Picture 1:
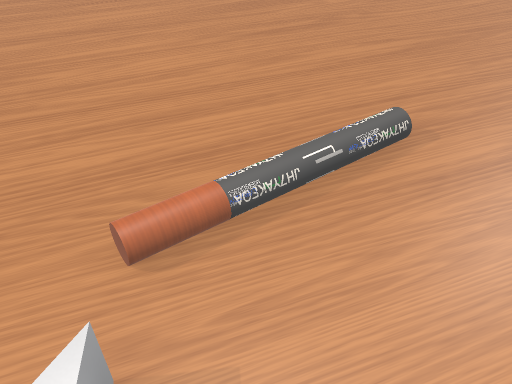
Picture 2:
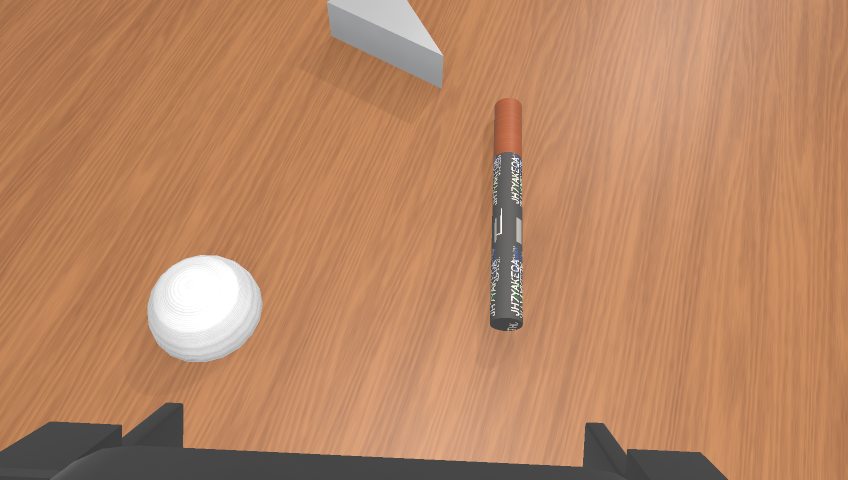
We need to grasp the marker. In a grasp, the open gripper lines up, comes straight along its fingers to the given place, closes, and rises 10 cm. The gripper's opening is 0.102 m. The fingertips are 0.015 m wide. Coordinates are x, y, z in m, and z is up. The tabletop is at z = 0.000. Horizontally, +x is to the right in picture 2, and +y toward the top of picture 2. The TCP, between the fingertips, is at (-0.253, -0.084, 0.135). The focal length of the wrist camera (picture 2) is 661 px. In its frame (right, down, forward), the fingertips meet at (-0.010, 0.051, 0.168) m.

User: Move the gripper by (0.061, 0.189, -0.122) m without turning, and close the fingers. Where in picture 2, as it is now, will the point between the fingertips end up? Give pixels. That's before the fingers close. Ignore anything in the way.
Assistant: (510, 153)

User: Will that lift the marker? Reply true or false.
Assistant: true

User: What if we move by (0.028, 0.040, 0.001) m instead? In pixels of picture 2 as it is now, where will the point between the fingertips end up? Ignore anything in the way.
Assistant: (485, 299)

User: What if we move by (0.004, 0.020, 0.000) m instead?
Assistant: (401, 367)

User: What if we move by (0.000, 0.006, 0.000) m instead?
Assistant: (383, 419)

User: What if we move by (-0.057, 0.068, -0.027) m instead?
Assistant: (225, 257)

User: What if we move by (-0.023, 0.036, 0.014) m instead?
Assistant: (298, 289)

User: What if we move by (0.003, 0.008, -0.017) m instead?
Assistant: (397, 428)
